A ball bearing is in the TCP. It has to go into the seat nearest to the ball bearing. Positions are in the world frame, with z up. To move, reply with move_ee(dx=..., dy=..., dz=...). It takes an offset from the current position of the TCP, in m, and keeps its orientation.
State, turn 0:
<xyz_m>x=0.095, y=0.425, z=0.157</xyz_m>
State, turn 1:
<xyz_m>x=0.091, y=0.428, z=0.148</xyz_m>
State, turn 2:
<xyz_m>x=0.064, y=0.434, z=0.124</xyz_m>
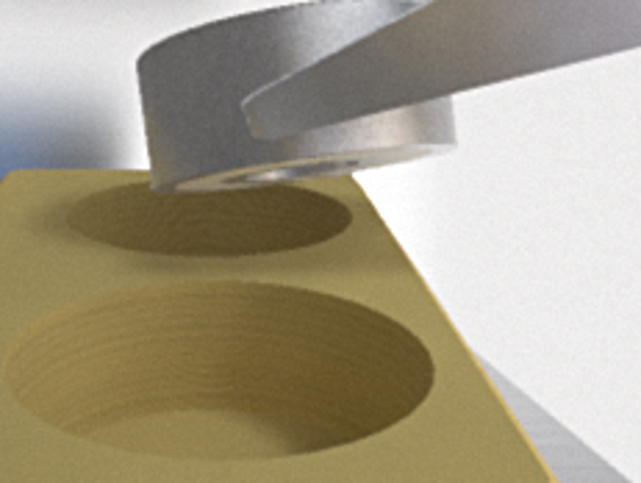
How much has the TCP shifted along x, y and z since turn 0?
x=-0.031, y=0.009, z=-0.033

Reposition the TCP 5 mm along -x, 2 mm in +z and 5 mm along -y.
move_ee(dx=-0.005, dy=-0.005, dz=0.002)
